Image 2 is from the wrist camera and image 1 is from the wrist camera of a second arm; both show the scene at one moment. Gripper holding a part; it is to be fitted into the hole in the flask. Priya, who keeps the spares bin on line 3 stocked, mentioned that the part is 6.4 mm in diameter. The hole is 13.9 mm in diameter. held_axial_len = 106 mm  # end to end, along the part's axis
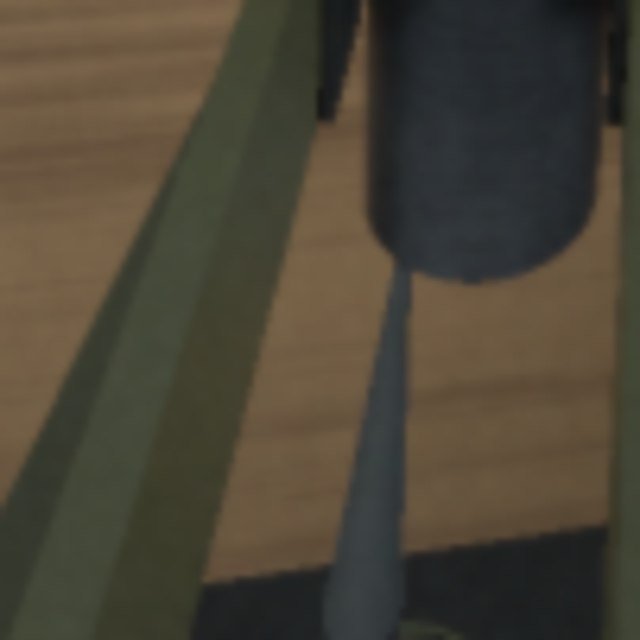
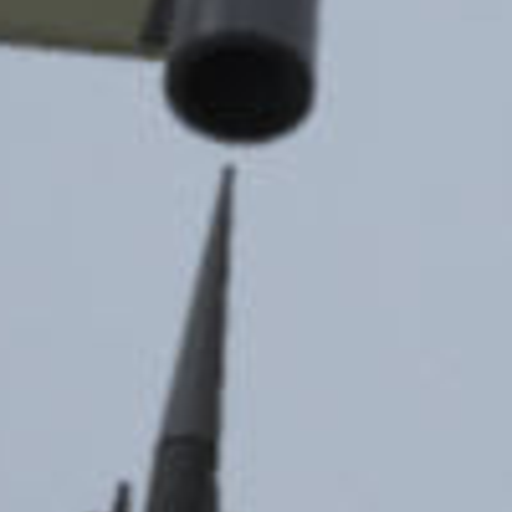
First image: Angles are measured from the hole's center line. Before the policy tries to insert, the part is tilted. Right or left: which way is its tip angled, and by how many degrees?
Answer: Right, 4 degrees
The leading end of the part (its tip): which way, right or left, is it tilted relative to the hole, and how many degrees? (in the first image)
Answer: Right, 4°
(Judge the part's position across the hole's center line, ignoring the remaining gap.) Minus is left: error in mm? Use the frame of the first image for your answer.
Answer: -5.8 mm
